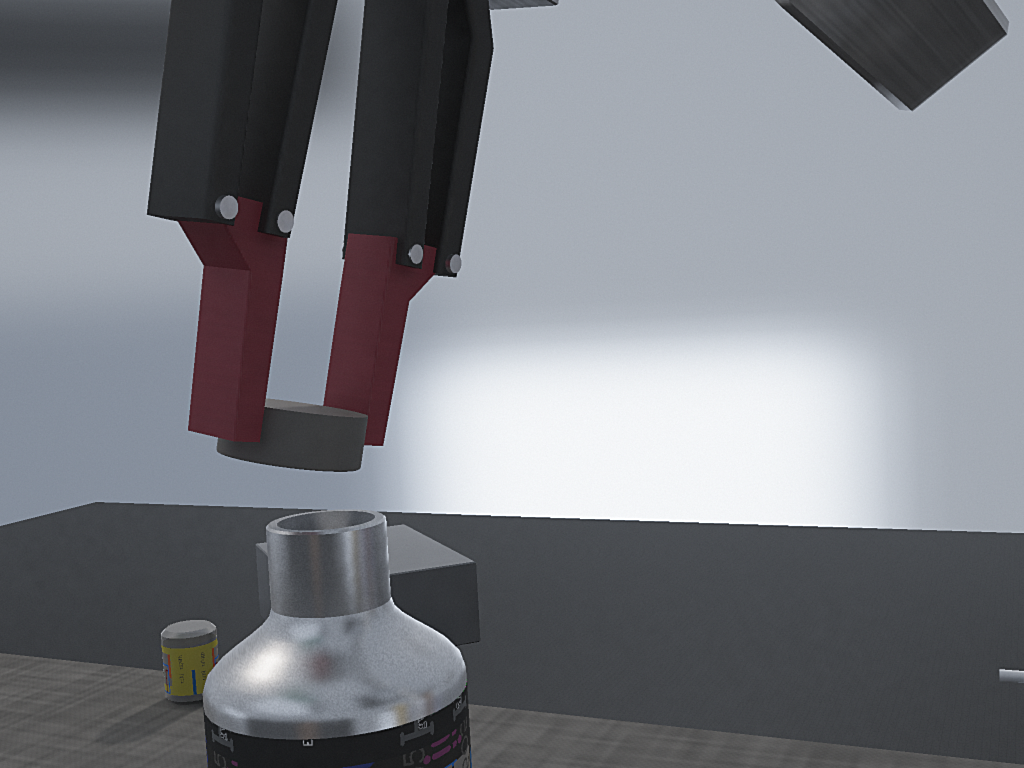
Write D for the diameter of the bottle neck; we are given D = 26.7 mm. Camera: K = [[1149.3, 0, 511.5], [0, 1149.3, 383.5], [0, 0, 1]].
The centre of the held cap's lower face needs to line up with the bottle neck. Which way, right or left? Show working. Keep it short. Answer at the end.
Lower end at (289, 459), bottle neck at (326, 520)
Gap along the axis ≈ 13.9 mm
Pushed straight on, it lands at (293, 520)
Its miss has a component of 32.9 px left
Scale that way ≈ 4.52 px/mm
Offset = 32.9 / 4.52 = 7.3 mm
Answer: Right

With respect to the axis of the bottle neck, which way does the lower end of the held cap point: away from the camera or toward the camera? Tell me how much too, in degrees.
Toward, 1°

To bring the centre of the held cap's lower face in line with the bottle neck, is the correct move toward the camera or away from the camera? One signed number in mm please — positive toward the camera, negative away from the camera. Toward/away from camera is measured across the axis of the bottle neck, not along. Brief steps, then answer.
Lower end at (289, 459), bottle neck at (326, 520)
Gap along the axis ≈ 13.9 mm
Pushed straight on, it lands at (293, 520)
Its miss has a component of 2.1 px away from the camera
Scale that way ≈ 0.81 px/mm
Offset = 2.1 / 0.81 = 2.6 mm
Answer: 2.6

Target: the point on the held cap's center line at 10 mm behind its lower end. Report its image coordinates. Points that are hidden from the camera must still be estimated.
(295, 415)

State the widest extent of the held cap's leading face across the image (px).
145 px

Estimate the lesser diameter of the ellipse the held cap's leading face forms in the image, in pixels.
16 px

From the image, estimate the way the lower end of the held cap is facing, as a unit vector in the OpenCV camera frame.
[-0.14, 0.99, 0.02]
